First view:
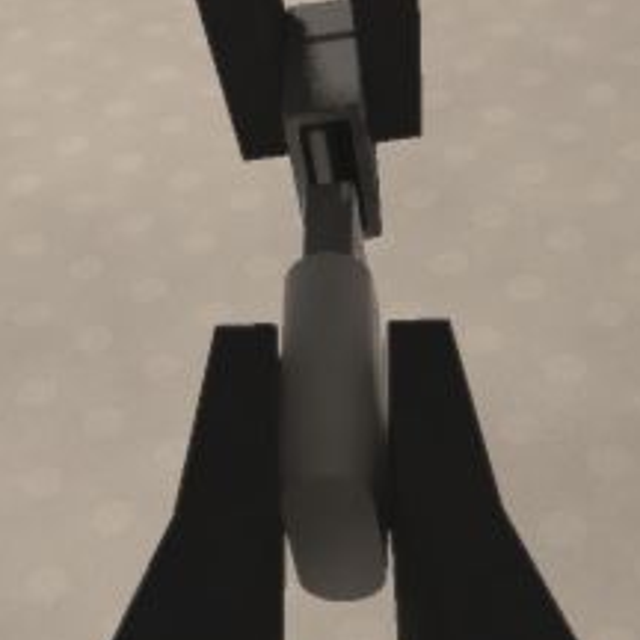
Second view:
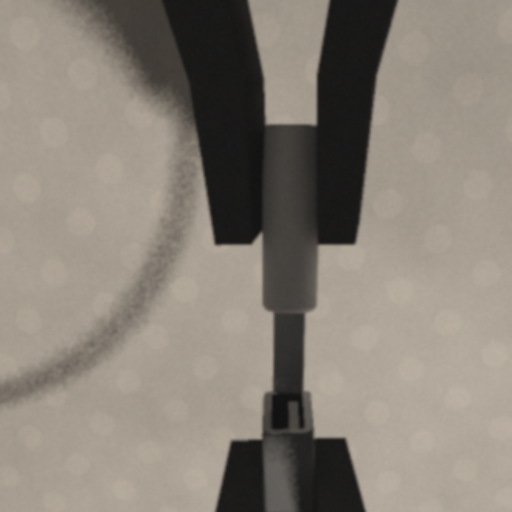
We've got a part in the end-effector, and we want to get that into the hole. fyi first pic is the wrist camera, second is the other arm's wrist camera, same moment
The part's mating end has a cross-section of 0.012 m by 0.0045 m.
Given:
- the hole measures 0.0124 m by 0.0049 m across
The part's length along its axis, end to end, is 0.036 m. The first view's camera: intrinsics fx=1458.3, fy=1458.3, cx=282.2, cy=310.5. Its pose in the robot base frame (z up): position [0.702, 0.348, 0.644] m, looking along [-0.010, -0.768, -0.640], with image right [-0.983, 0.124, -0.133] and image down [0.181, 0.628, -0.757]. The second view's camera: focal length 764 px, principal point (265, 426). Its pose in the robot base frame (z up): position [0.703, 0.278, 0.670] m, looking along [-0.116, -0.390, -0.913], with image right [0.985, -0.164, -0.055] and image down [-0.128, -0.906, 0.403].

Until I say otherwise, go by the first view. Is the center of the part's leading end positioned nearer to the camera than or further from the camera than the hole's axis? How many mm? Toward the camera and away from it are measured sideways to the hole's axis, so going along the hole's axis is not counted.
3.8 mm further
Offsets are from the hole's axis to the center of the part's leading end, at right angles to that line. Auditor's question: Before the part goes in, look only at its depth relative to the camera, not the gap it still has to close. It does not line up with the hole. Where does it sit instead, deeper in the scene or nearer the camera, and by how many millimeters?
Deeper in the scene, 3.8 mm
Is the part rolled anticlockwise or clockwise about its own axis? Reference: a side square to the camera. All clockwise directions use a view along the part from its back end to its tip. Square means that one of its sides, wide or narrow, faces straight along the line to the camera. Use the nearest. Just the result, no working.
anticlockwise
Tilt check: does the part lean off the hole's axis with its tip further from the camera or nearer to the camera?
nearer
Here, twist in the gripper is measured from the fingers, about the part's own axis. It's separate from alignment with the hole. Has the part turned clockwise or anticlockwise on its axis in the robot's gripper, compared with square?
anticlockwise
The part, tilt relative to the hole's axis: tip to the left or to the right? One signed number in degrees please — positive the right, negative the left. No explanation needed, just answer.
1
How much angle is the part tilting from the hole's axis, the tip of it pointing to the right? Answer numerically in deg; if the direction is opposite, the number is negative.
1
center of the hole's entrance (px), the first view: (333, 179)
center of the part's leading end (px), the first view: (337, 231)
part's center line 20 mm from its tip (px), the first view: (336, 388)
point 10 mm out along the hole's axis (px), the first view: (335, 240)
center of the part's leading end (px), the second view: (288, 381)
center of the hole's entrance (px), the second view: (287, 410)
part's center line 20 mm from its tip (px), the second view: (290, 245)
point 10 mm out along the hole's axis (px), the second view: (285, 347)
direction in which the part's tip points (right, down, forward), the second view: [-0.01, 0.94, 0.35]
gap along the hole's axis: 3.1 mm
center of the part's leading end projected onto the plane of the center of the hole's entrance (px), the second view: (288, 400)
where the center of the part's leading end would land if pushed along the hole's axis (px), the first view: (337, 212)
